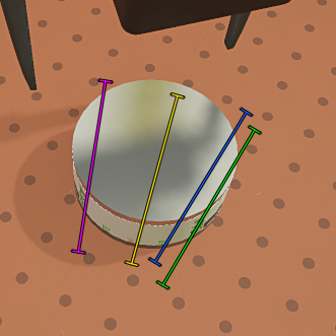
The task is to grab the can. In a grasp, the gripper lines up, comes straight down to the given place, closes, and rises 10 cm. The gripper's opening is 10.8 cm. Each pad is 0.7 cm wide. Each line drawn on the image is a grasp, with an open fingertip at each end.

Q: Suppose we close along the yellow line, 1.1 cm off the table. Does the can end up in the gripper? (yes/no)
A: yes
